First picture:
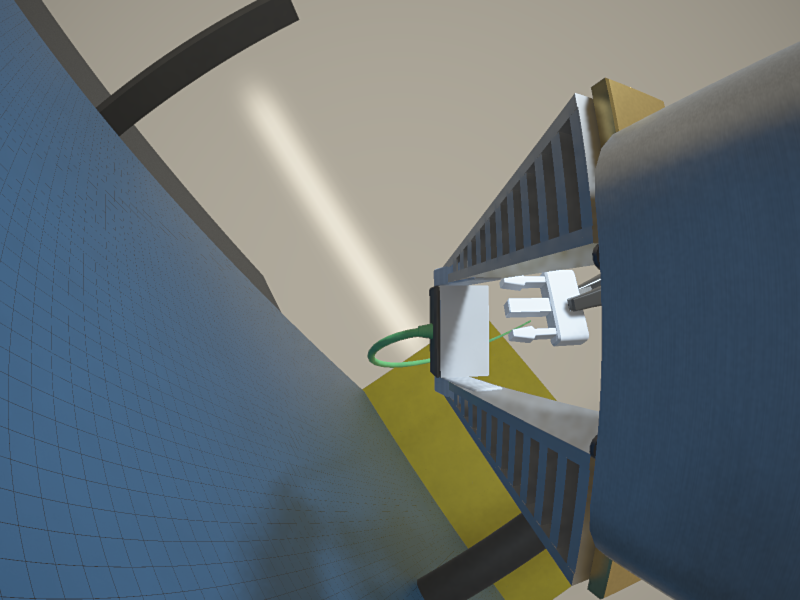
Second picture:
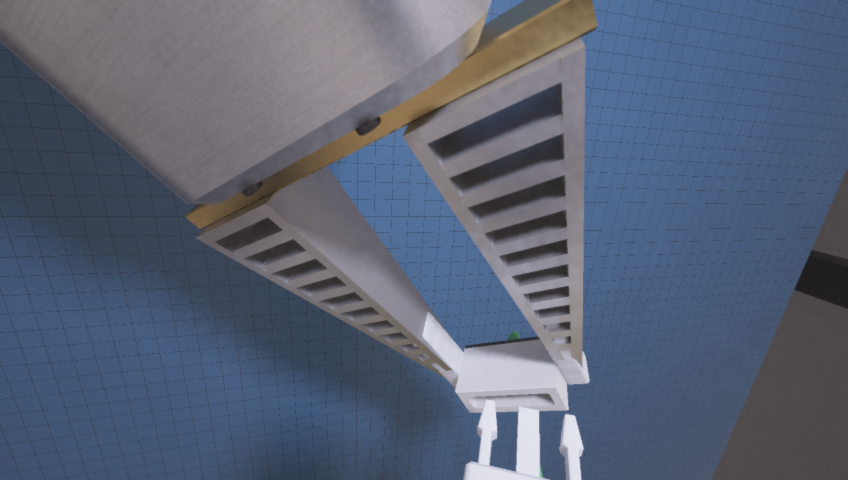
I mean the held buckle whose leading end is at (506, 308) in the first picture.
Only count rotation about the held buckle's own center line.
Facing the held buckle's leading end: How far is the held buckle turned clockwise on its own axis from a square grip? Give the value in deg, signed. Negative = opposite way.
-26.6
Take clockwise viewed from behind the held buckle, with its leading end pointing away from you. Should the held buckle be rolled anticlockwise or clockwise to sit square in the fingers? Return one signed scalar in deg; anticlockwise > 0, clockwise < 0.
26.6
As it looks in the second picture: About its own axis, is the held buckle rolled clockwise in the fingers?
yes
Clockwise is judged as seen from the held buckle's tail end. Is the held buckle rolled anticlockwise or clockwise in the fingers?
clockwise
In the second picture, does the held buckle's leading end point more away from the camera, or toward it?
away
